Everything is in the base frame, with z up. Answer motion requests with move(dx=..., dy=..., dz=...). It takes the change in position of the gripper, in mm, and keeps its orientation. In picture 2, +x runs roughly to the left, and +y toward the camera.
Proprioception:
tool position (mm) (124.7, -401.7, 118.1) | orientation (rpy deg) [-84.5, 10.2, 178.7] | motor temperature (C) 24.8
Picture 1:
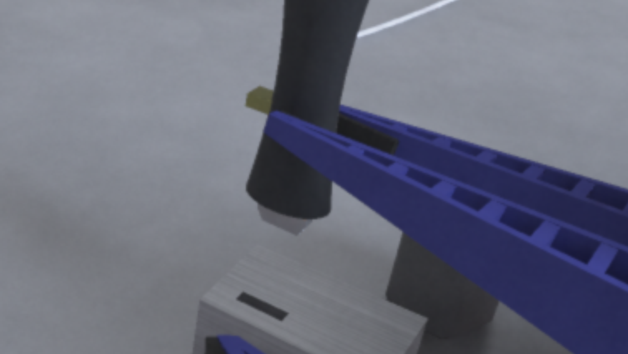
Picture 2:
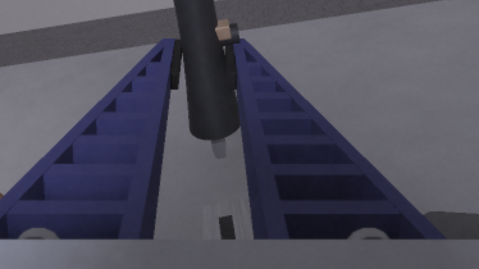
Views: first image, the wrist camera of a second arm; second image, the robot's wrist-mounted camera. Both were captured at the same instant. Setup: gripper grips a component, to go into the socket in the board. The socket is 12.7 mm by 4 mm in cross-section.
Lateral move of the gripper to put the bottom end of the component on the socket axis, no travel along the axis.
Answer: move(dx=2.3, dy=-0.4, dz=0.0)
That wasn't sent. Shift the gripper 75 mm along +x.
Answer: move(dx=75.0, dy=0.0, dz=0.0)
